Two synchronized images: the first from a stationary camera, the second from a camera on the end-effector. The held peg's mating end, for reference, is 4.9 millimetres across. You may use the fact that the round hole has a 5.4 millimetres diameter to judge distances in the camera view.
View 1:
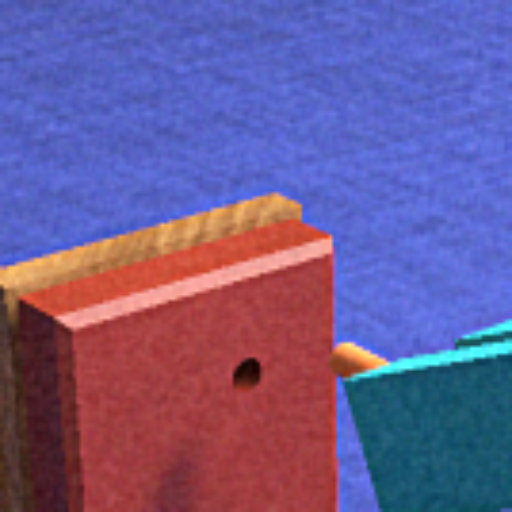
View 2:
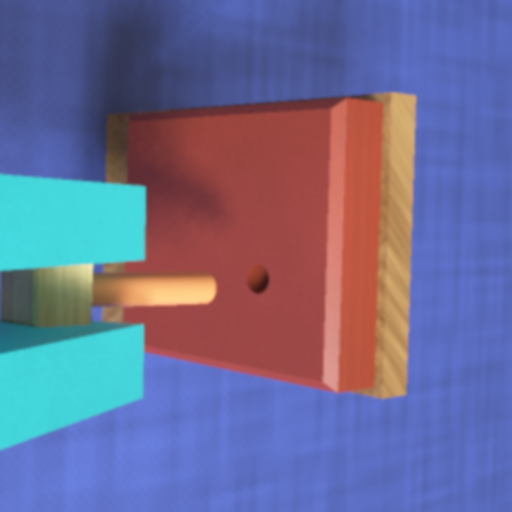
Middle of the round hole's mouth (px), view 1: (247, 375)
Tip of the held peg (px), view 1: (343, 359)
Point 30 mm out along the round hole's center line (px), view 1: (372, 442)
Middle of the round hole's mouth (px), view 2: (257, 278)
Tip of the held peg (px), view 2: (204, 287)
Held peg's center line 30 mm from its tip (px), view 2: (50, 291)
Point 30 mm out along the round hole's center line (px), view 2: (130, 284)
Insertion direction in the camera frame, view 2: [0.79, 0.01, 0.61]
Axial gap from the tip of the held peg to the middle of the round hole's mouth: 24 mm
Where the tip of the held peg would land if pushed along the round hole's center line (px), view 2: (304, 282)
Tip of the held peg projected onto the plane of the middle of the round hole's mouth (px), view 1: (243, 309)
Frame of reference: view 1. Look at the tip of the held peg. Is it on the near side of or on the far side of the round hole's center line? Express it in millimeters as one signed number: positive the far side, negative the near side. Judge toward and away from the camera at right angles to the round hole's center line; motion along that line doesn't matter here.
-6
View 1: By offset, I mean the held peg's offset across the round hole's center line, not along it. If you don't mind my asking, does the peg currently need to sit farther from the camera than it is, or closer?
farther
